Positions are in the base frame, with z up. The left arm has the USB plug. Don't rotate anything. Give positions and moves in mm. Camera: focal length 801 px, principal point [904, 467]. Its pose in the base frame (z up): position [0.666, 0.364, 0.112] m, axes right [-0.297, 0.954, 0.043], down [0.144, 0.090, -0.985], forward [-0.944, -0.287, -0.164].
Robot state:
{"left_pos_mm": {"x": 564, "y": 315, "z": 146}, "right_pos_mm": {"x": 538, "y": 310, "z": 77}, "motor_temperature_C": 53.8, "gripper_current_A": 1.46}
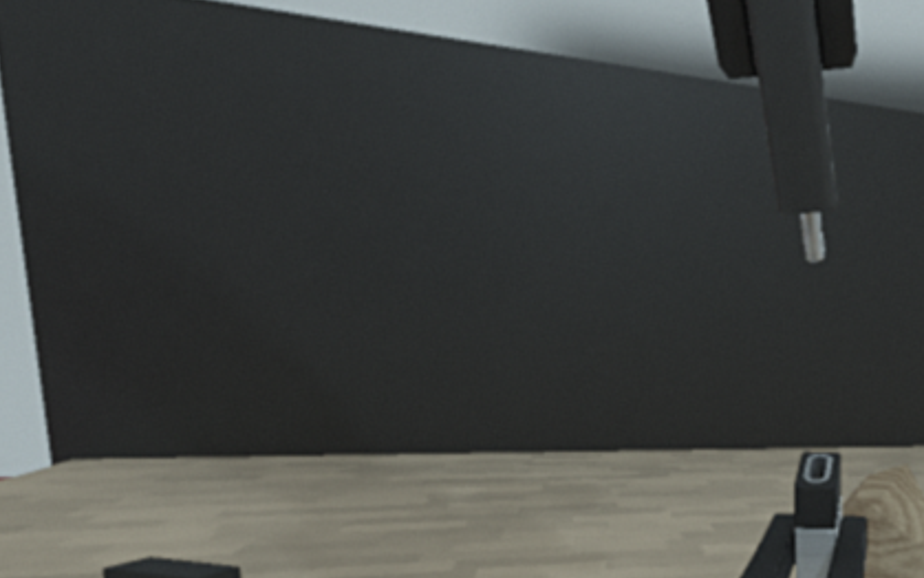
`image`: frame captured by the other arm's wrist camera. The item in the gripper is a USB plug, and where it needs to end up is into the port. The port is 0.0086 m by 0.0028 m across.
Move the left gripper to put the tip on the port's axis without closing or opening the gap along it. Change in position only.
{"x": 0, "y": 0, "z": 0}
